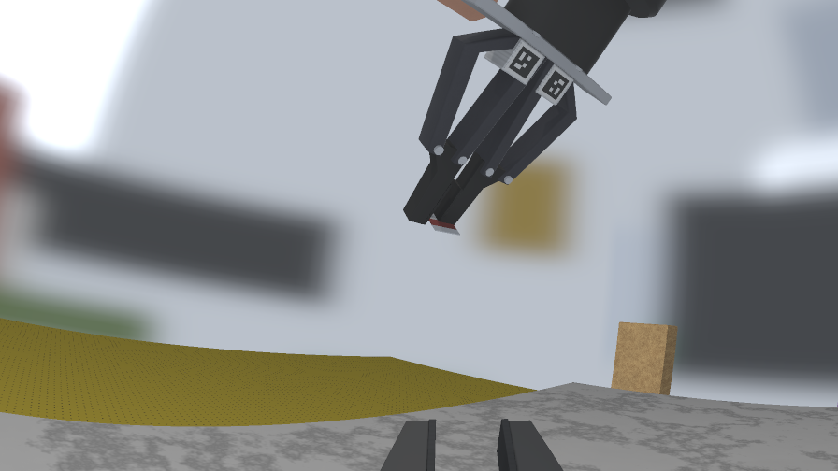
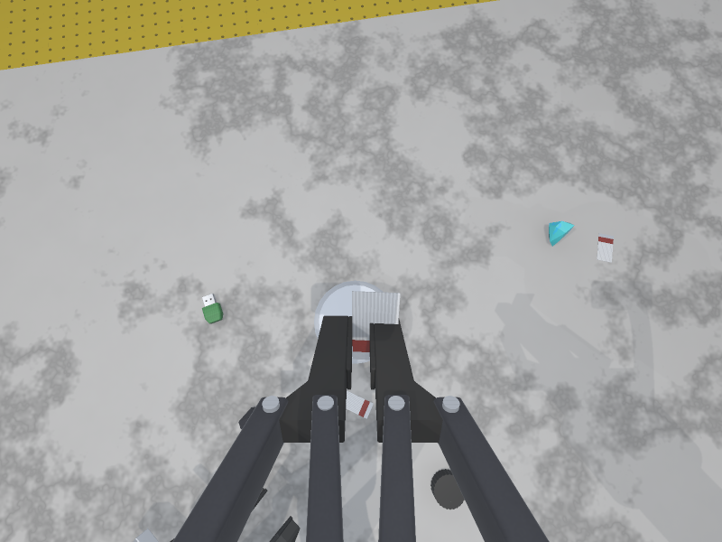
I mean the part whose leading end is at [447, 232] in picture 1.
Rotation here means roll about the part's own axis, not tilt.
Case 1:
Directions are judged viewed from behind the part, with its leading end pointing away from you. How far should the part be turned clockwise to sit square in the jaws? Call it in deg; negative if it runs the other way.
-4
